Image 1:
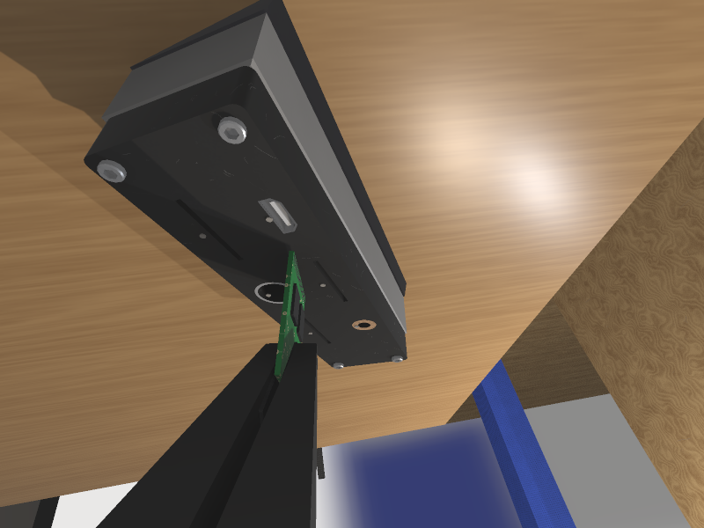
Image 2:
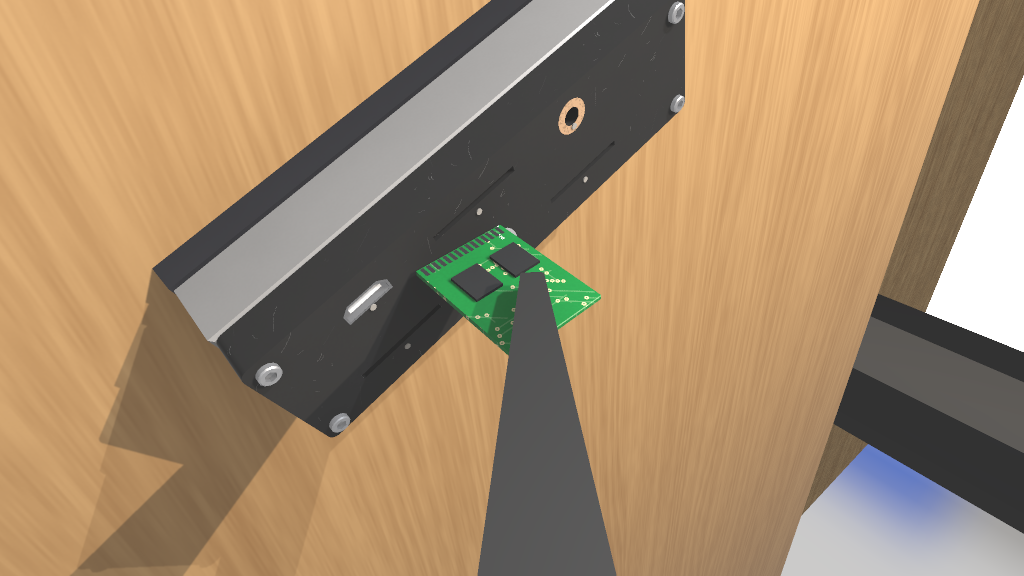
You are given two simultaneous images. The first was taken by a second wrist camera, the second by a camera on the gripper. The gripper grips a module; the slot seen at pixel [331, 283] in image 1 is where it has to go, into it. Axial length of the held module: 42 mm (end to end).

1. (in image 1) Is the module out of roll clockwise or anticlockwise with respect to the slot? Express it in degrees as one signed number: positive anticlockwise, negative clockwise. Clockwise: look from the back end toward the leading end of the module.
-19

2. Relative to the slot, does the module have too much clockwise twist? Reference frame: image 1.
Yes.

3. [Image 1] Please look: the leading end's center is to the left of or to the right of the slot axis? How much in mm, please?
13.1 mm left

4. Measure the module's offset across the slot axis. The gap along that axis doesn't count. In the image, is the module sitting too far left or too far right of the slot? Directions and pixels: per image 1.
Left

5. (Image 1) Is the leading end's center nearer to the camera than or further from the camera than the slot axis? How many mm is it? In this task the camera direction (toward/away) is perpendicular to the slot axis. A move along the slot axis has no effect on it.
6.1 mm nearer

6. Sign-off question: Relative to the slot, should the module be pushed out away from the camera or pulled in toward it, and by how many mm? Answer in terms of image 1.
Out away from the camera, 6.1 mm
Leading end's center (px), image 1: [297, 275]
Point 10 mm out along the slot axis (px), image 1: [331, 305]
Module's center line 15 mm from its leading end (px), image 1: [294, 311]
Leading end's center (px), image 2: [459, 248]
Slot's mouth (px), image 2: [474, 203]
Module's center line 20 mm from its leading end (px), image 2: [503, 283]
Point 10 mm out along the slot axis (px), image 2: [497, 218]
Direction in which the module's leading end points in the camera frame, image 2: [-0.67, -0.52, 0.54]
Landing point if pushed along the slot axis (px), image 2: [457, 246]
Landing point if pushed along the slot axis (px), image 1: [298, 272]

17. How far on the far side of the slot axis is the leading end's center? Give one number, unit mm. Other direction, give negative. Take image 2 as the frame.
5.1

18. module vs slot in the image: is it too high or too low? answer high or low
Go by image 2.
low
